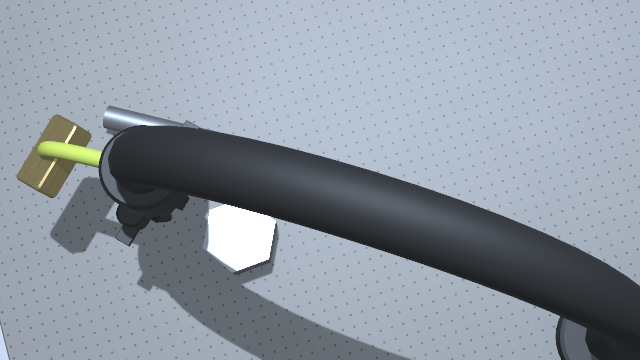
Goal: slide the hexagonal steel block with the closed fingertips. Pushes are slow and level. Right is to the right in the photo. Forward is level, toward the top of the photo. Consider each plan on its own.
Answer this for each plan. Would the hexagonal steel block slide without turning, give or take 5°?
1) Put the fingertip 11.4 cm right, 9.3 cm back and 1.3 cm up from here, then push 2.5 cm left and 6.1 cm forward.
No.
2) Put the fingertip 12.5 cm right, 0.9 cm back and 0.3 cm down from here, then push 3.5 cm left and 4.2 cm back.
No.
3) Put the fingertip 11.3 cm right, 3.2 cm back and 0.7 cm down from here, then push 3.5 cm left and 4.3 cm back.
No.
